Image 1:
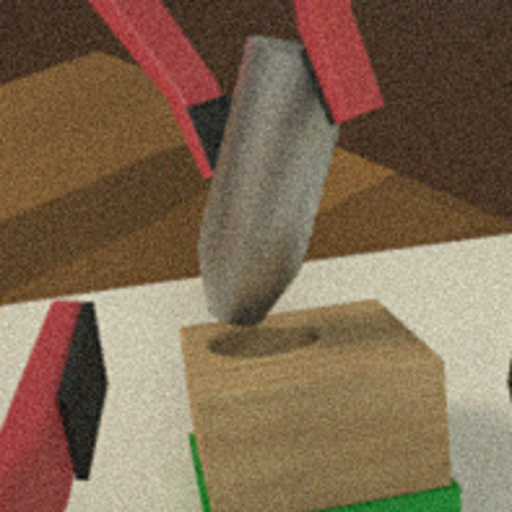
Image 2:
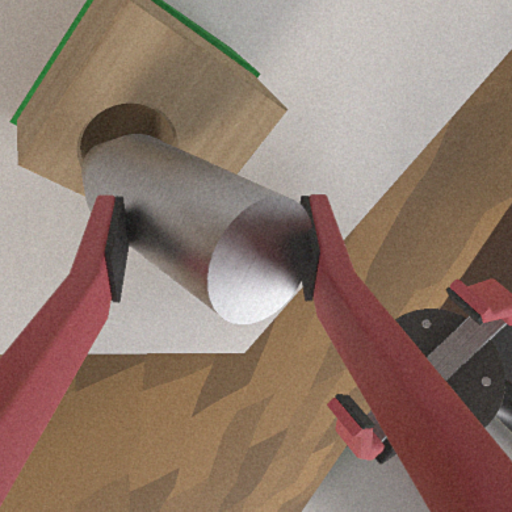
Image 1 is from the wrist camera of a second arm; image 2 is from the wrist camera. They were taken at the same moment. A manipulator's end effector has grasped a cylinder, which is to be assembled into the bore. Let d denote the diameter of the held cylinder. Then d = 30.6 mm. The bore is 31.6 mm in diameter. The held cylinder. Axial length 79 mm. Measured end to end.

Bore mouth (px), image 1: (264, 338)
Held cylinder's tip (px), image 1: (234, 314)
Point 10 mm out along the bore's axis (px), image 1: (260, 305)
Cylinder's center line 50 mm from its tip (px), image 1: (276, 152)
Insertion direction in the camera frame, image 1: [0.09, 0.96, 0.25]
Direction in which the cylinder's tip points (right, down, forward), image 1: [-0.26, 0.90, 0.35]
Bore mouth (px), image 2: (128, 148)
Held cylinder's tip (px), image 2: (105, 167)
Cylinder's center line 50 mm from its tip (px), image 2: (191, 218)
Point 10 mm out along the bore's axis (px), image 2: (133, 162)
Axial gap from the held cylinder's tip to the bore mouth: 0.7 cm
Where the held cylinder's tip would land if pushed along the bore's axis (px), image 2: (102, 157)
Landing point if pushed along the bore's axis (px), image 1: (237, 337)
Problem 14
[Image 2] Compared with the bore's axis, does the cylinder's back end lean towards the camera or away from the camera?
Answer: Towards
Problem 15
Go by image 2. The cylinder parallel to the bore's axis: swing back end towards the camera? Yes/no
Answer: No
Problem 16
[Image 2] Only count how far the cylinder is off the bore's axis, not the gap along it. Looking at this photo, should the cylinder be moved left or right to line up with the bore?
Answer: It should be moved right.
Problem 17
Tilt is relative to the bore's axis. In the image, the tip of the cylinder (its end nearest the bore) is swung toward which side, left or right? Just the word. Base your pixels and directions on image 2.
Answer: left
